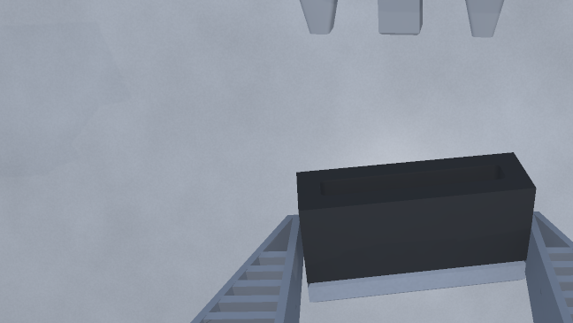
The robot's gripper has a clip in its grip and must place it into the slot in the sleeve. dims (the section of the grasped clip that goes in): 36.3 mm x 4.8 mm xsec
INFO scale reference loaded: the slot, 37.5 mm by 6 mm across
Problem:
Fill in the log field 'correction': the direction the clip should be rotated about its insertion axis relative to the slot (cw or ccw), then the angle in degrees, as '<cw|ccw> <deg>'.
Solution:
ccw 16.4
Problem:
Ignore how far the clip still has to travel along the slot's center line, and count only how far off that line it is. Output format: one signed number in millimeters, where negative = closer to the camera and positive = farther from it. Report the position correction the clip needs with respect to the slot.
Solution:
-2
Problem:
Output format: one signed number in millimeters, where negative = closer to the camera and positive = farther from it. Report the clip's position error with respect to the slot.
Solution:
2
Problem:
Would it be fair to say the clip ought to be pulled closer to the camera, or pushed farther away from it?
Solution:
pulled
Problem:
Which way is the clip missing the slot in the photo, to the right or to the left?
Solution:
It's missing it to the left.
